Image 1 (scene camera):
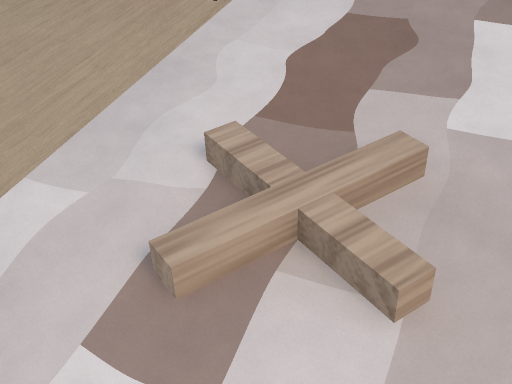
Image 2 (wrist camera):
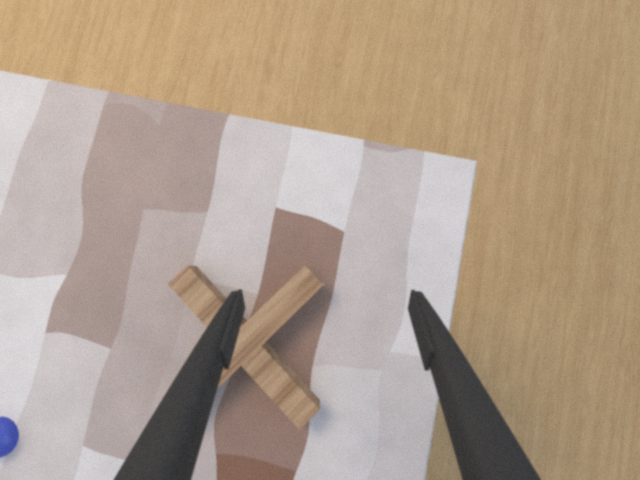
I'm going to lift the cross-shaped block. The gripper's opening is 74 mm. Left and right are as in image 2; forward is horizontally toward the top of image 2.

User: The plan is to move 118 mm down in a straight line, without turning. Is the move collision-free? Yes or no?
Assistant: No
